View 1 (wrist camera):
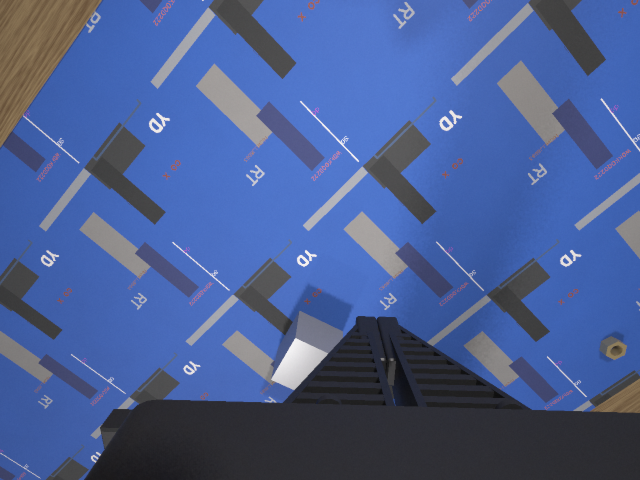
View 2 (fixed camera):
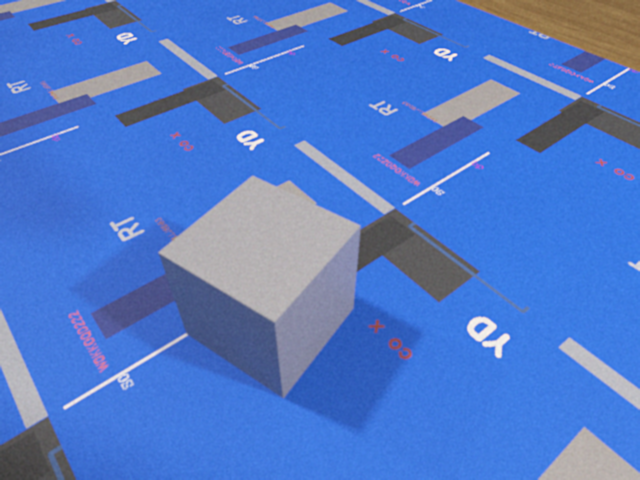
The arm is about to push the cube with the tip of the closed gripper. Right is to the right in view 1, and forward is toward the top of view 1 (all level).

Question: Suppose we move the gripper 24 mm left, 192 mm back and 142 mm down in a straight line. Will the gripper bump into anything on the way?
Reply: No.
